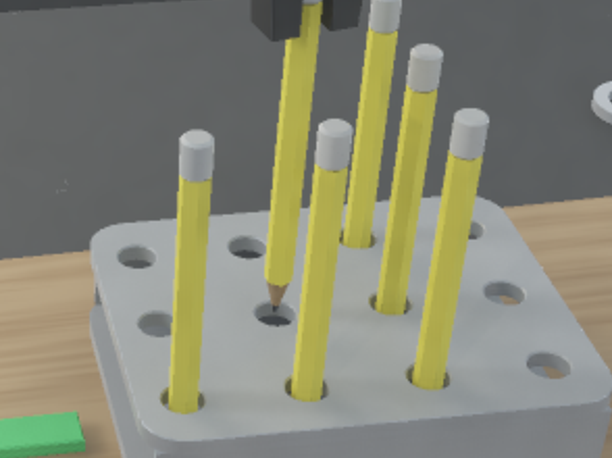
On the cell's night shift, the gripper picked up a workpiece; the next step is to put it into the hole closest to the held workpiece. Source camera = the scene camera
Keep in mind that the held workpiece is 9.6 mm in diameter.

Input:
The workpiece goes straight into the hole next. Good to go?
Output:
Yes. It's lined up and straight, so slide it straight in.
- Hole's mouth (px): x=275, y=313
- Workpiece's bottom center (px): x=274, y=311
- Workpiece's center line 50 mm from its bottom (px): x=287, y=185
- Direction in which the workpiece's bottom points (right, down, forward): [0.02, 0.80, 0.60]
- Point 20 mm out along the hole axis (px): x=280, y=264
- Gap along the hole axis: 1 mm
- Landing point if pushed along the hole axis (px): x=274, y=314
